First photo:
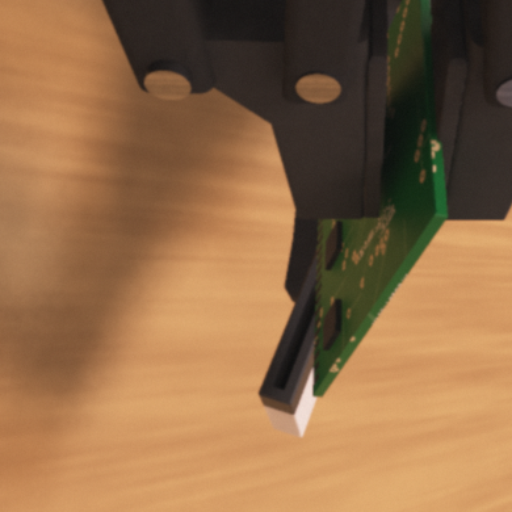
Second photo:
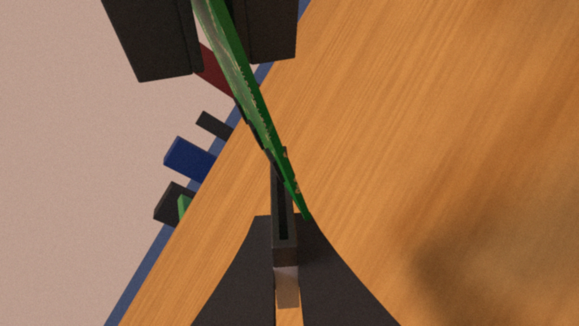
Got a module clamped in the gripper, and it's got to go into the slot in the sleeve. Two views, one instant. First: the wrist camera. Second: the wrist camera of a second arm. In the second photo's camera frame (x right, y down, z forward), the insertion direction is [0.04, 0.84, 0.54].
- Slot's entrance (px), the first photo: [322, 276]
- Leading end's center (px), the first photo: [320, 281]
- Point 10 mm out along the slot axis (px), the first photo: [319, 252]
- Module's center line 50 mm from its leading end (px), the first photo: [418, 99]
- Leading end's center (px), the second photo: [277, 168]
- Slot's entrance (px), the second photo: [280, 184]
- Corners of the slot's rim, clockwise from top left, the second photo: [275, 148], [281, 148], [288, 239], [279, 240]
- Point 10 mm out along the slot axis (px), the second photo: [278, 155]
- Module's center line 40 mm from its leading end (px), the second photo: [216, 35]
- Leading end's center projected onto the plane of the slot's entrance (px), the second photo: [277, 179]
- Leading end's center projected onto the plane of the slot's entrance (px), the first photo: [321, 289]

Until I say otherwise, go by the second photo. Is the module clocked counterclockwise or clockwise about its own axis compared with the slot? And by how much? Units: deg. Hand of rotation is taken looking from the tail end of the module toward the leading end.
Counterclockwise, 18°

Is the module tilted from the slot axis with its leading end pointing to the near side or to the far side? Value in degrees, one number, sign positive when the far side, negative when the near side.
12

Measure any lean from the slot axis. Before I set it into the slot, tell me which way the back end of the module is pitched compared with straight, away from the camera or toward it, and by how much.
Toward the camera by 12°

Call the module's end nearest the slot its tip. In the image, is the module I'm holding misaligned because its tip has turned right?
Yes

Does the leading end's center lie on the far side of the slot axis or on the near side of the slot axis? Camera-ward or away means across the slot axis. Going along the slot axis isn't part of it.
Far side

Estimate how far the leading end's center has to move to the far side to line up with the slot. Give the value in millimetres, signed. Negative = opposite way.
-2.5

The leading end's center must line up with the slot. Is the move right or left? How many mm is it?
Right, 0.7 mm

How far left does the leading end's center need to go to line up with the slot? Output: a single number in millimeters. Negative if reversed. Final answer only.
-0.7

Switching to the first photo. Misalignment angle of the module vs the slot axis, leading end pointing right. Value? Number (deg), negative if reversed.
-18

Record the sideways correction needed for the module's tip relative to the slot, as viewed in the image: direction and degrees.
Right, 18°

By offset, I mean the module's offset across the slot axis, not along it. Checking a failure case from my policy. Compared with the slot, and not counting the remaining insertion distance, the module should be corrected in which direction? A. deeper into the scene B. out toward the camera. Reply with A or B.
A

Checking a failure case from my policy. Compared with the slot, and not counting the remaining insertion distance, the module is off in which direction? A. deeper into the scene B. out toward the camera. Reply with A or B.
B
